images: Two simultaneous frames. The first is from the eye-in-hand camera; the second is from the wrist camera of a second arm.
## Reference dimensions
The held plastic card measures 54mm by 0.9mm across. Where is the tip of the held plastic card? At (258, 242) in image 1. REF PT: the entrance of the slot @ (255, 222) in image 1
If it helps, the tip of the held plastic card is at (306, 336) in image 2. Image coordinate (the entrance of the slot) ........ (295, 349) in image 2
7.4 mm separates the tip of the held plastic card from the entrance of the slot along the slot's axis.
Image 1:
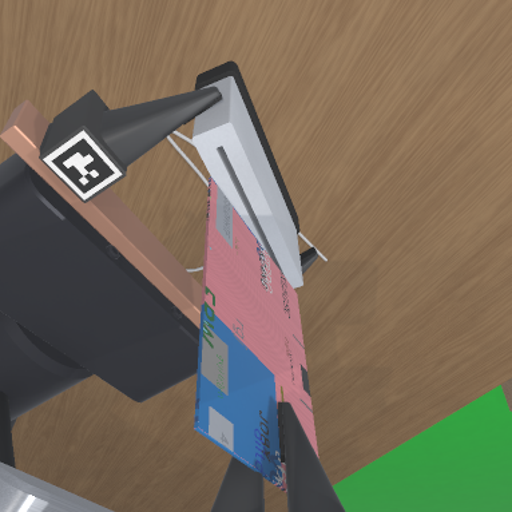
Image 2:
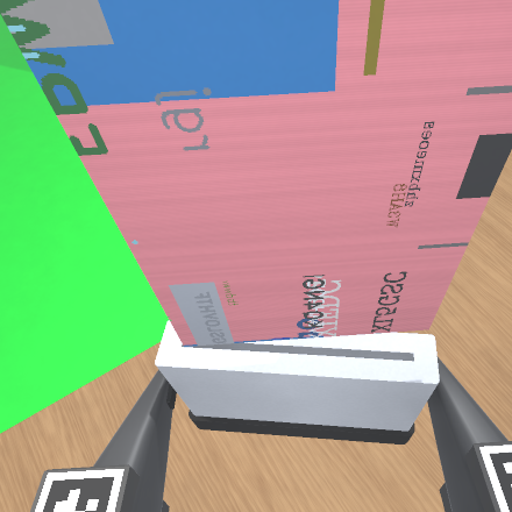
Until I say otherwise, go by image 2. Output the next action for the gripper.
Twist the held plastic card 9 deg clockwise, as seen from its back end. Move the held plastic card 3 mm left and 1 mm away from the camera. Then guide it straight in.
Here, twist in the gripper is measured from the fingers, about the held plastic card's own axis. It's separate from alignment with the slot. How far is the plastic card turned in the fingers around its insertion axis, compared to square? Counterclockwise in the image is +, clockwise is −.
29°
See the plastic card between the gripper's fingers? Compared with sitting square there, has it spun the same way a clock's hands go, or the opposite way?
It has spun the opposite way to a clock's hands, by 29°.
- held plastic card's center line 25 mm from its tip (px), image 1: (261, 293)
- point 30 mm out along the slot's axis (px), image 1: (257, 280)
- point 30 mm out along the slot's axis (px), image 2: (287, 270)
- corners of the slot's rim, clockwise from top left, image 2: (184, 339), (412, 353), (412, 361), (182, 346)
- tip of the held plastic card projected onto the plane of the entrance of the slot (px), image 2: (307, 352)
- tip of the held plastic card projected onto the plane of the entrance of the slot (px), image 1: (257, 229)
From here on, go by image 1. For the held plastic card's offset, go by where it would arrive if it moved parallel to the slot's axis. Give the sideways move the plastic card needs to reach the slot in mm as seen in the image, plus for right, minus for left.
-1 mm
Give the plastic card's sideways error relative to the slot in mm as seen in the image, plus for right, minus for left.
+1 mm
